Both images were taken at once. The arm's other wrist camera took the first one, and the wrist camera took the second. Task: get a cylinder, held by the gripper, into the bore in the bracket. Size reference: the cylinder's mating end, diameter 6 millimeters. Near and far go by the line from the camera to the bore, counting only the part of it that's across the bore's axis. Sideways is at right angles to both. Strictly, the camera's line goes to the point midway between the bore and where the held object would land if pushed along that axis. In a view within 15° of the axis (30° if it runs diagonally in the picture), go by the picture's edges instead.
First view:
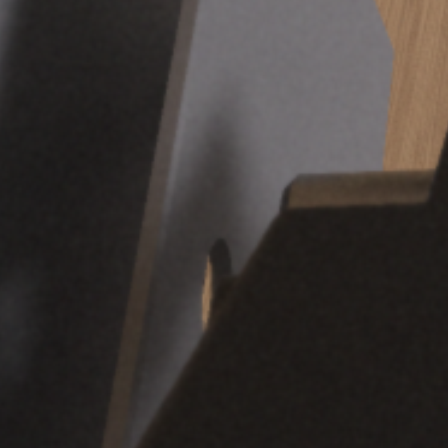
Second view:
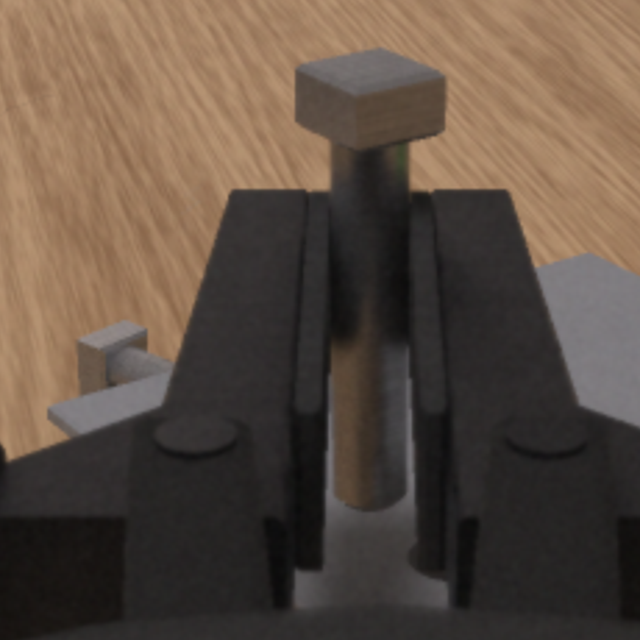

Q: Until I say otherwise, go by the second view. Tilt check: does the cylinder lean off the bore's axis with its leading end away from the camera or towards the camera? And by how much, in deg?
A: 0°

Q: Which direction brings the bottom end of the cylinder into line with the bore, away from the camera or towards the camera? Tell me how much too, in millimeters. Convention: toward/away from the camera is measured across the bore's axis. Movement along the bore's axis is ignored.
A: 1.4 mm away
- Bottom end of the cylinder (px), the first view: (286, 218)
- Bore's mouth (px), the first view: (217, 293)
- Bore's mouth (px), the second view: (454, 557)
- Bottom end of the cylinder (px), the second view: (369, 498)
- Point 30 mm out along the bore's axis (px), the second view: (460, 210)
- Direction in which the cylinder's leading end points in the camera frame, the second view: [0.00, 0.93, 0.37]
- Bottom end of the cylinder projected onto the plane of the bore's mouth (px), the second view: (369, 565)
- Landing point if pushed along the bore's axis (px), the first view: (202, 220)
